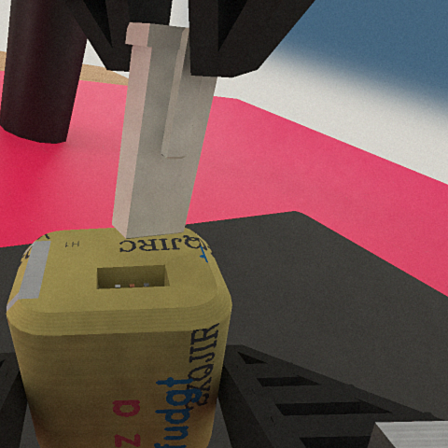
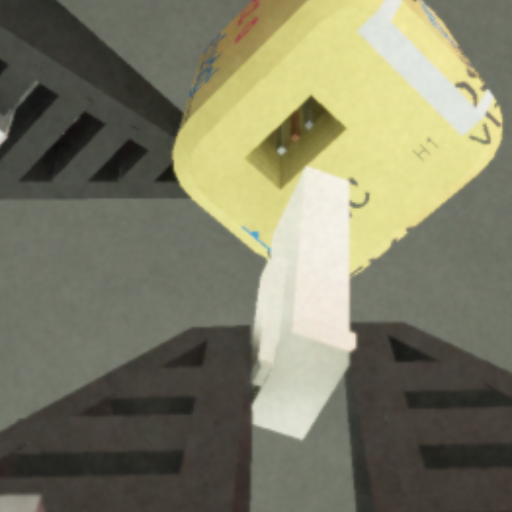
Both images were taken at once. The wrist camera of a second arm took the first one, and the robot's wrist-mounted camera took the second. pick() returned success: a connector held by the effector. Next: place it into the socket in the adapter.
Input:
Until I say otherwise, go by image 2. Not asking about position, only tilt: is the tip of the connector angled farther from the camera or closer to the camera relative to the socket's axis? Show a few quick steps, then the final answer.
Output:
Tip at x=310, y=207
20 mm back along its center line: x=300, y=350
If it were straight, that would be at x=318, y=322
The difference has a component of 28.2 px farther from the camera
At about 10.41 px/mm, that's 28.2 / 10.41 = 2.7 mm
Its tail end leans asin(2.7 / 20) = 8° that way, so its tip points closer to the camera
Answer: closer
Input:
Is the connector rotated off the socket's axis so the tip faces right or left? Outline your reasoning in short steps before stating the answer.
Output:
Tip at x=310, y=207
20 mm back along its center line: x=300, y=350
If it were straight, that would be at x=318, y=322
The difference has a component of 19.6 px left
At about 12.67 px/mm, that's 19.6 / 12.67 = 1.5 mm
Its tail end leans asin(1.5 / 20) = 4° that way, so its tip points right
Answer: right
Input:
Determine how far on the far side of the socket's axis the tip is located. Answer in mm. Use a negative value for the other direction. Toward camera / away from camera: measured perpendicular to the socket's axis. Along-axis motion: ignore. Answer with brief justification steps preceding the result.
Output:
Image 2: tip at x=310, y=207, socket at x=295, y=143
Image 1: tip at x=147, y=230, socket at x=131, y=276
Let g be the gap along the axis, d the offset away from image 2's camera, and s the offset to the right in image 2
s ≈ 1.1 mm
In image 2 it looks 6.4 mm out along the axis: 0.39 g + 0.92 d - 0.02 s = 6.4
In image 1 it looks 6.5 mm out along the axis: 0.83 g + 0.44 d + 0.36 s = 6.5
Solving: g = 4.7 mm, d = 5.0 mm
Answer: 5.0
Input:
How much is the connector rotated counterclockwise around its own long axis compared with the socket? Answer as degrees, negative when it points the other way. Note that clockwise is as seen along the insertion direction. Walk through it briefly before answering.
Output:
Across its tip, its midline runs from x=289, y=199 to x=331, y=214
Matched to the socket, that would run from x=294, y=193 to x=326, y=220
So it's rolled about 23° counterclockwise
Answer: 23
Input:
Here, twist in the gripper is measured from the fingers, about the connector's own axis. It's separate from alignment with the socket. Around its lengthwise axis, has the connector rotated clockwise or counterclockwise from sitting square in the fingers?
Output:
clockwise
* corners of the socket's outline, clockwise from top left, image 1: x=96, y=267, x=165, y=264, x=170, y=286, x=96, y=289
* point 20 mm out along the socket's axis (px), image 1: x=129, y=125
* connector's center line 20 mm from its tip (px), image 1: x=174, y=69
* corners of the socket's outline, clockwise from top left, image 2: x=244, y=158, x=311, y=94, x=347, y=128, x=280, y=190
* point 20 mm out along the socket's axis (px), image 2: x=299, y=238
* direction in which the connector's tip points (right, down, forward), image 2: [0.08, -0.55, 0.83]
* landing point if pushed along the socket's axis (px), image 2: x=308, y=186
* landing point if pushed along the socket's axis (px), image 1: x=147, y=258
